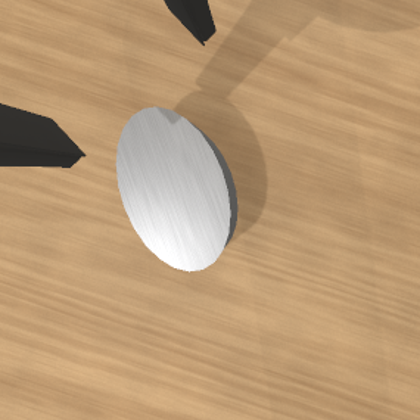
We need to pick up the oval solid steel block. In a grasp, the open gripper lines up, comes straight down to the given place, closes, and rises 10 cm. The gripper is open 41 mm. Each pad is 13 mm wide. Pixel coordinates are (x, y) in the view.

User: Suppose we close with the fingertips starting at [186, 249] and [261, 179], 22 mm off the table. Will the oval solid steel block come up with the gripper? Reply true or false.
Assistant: false
